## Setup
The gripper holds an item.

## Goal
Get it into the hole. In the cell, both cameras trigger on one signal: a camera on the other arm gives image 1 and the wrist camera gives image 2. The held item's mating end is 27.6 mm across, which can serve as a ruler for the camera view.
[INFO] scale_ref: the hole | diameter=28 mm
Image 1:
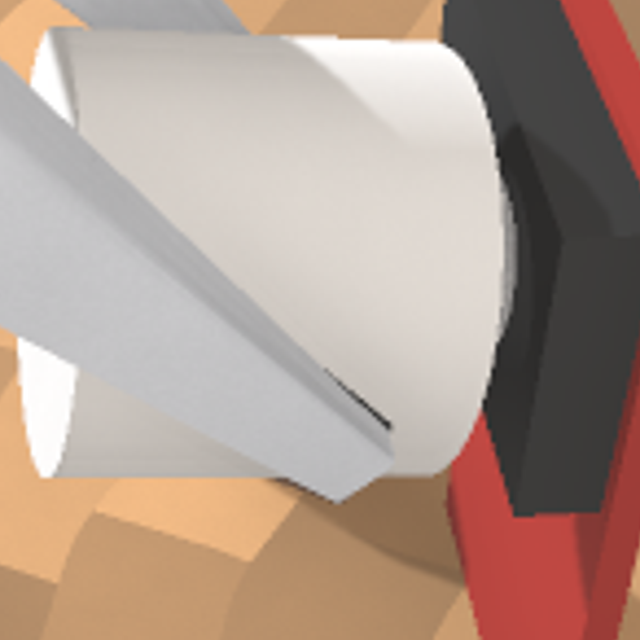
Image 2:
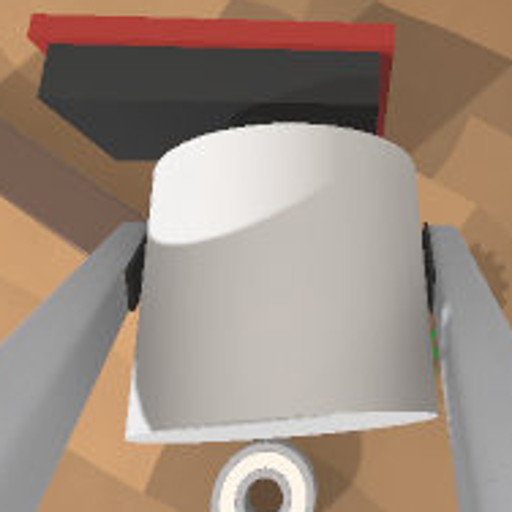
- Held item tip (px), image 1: x=477, y=260
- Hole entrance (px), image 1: x=505, y=269
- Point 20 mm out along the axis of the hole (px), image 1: x=354, y=277
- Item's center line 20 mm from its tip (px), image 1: x=330, y=257
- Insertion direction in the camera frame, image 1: [1.00, -0.05, 0.07]
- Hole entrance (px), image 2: x=290, y=134
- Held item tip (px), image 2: x=288, y=148
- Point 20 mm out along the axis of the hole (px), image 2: x=285, y=221
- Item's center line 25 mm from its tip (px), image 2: x=288, y=258
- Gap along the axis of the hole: 0.0040 m
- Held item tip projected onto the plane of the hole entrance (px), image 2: x=289, y=131
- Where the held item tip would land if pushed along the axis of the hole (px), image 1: x=507, y=258
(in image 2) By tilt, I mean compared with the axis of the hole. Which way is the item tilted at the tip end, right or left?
Left
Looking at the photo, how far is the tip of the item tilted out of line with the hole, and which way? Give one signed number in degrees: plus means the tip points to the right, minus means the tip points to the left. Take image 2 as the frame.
-3°
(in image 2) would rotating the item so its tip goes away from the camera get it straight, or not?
no
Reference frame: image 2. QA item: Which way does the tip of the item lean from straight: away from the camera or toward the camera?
The tip leans 9° away from the camera.
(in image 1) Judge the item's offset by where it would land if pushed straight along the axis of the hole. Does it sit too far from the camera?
No.
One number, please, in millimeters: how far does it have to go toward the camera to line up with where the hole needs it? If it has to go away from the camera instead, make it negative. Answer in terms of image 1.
-1.3 mm
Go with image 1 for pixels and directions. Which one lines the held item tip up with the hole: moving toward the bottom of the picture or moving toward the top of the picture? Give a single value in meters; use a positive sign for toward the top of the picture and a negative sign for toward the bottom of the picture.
-0.0015
